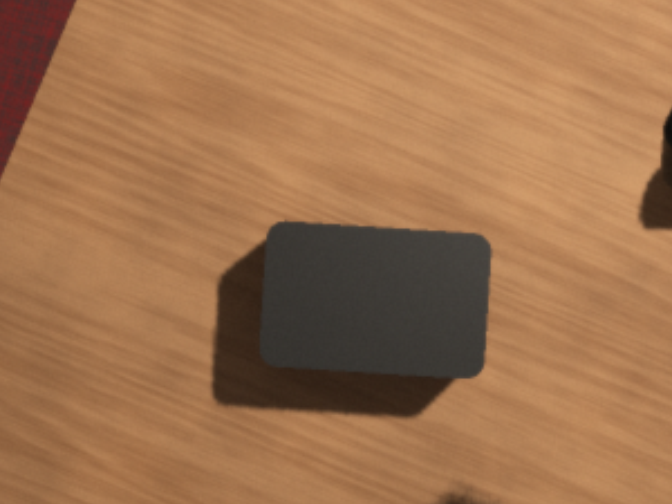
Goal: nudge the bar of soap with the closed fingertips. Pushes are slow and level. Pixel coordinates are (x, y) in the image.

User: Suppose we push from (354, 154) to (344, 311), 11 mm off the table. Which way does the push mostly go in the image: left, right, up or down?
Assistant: down

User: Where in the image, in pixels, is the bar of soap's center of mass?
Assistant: (372, 300)

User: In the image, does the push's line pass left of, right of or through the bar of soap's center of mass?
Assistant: Left of it

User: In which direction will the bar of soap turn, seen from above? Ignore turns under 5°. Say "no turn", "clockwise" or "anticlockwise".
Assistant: anticlockwise
